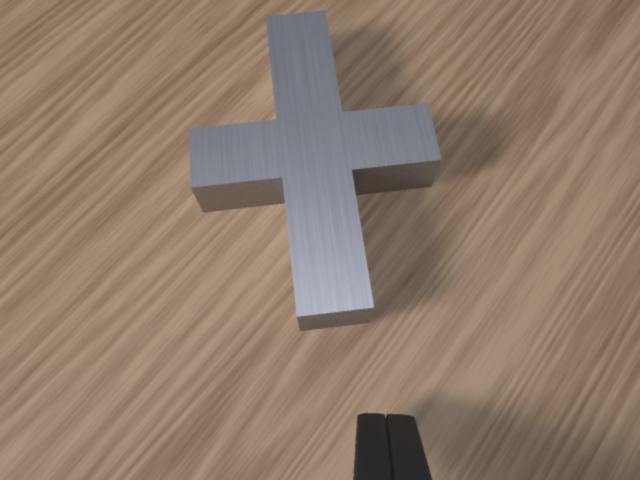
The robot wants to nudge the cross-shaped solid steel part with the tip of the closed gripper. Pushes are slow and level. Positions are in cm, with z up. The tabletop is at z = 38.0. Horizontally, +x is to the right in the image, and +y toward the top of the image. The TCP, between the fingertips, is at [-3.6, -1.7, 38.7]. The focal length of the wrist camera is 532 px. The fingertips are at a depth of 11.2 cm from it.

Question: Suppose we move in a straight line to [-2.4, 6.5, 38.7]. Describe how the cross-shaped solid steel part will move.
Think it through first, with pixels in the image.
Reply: The push goes from [384, 422] to [415, 103].
In the image, it goes mostly up.
The center of mass is at [313, 158].
The push's line passes right of the center of mass.
Pushing up, right of the center of mass, turns it counterclockwise.
Answer: It slides, and turns counterclockwise by about 50° (seen from above).
